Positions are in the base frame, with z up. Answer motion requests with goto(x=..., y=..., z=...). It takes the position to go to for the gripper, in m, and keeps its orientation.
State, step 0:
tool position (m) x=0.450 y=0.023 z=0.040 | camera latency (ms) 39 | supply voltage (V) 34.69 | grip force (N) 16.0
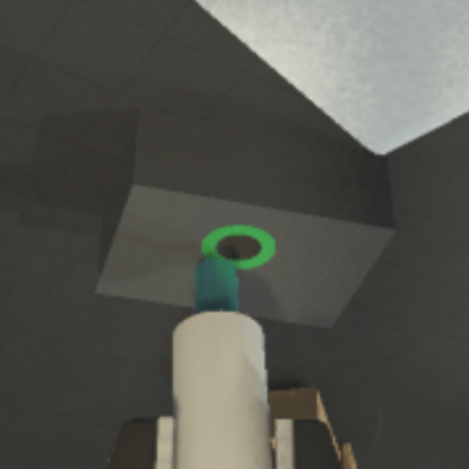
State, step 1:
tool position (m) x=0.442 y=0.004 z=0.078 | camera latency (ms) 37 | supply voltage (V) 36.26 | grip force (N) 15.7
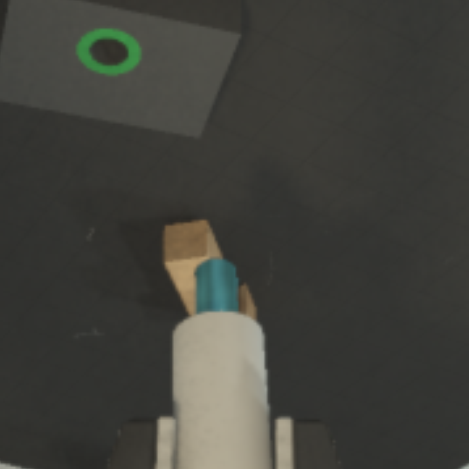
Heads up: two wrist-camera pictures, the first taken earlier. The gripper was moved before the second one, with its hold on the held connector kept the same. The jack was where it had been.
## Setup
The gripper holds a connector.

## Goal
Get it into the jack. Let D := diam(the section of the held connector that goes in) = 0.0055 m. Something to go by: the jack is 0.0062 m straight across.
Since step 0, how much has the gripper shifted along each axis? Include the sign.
x=-0.008 y=-0.019 z=0.038

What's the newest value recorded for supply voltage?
36.26 V
